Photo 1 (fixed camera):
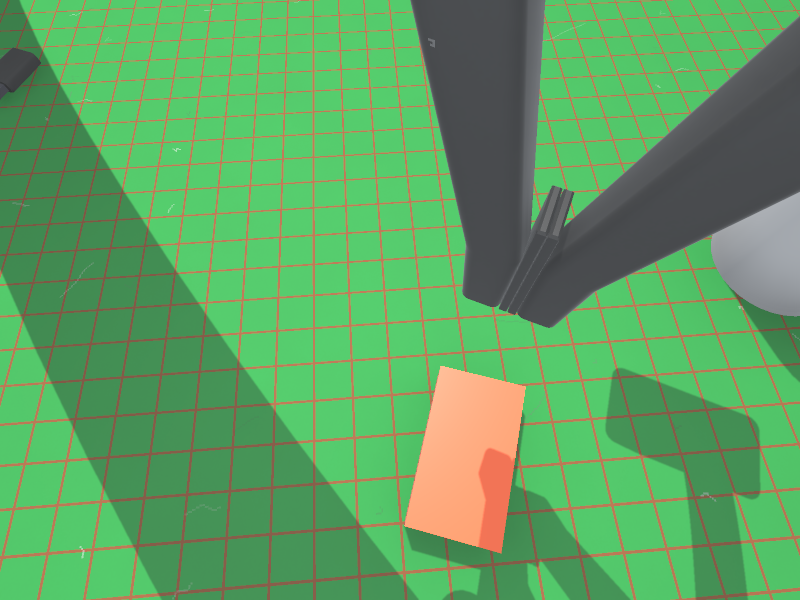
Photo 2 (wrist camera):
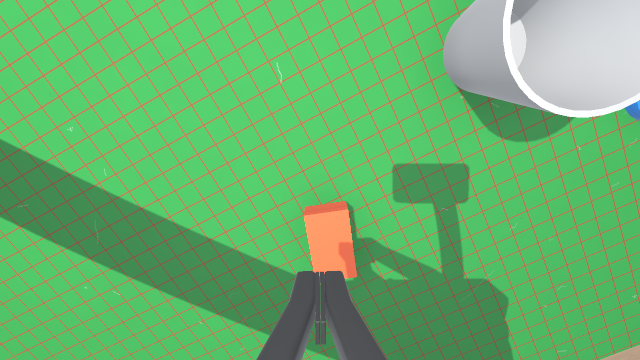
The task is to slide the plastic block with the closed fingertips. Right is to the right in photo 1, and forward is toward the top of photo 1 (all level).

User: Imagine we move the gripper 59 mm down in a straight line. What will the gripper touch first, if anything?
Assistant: Nothing
